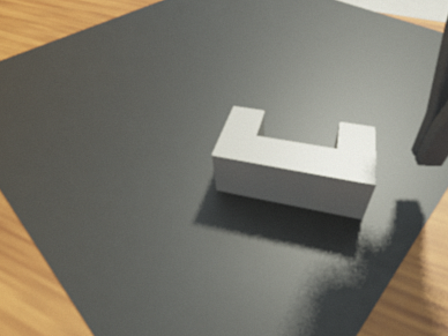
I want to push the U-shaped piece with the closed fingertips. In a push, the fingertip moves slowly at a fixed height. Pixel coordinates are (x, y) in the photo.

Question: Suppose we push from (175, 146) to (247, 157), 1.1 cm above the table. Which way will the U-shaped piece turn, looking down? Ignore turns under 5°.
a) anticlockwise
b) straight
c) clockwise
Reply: b
